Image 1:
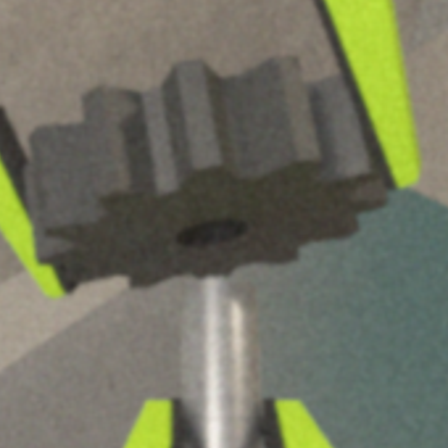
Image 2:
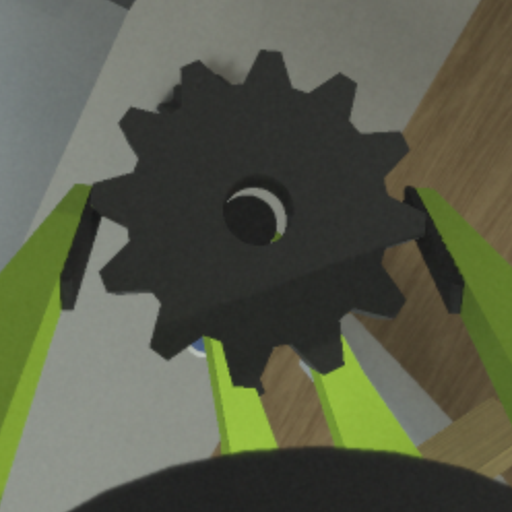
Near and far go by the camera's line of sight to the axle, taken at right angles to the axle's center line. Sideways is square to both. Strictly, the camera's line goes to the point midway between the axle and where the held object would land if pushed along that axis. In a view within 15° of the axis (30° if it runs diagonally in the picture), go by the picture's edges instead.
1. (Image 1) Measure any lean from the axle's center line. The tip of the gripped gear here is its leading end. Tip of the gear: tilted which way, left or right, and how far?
9° to the right
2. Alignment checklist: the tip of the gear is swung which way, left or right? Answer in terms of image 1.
right
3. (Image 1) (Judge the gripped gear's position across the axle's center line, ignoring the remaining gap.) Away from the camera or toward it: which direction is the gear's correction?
Away from the camera.
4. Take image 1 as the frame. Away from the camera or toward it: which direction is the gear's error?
Toward the camera.
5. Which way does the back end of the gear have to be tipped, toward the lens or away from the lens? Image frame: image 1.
Away from the lens
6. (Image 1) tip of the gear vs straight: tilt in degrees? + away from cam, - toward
+8°
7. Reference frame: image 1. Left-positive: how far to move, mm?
-1.1 mm
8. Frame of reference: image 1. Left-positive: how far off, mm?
1.1 mm
